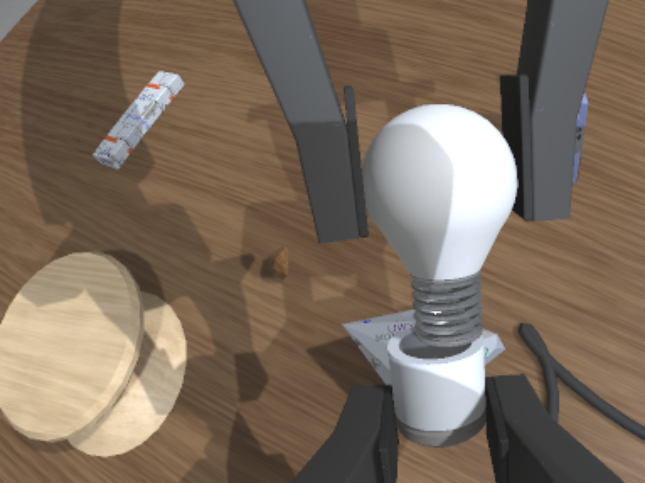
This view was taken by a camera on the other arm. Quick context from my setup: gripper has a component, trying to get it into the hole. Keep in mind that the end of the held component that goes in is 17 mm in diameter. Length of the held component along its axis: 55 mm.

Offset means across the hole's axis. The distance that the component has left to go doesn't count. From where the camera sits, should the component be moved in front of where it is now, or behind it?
in front
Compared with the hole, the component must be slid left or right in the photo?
Left
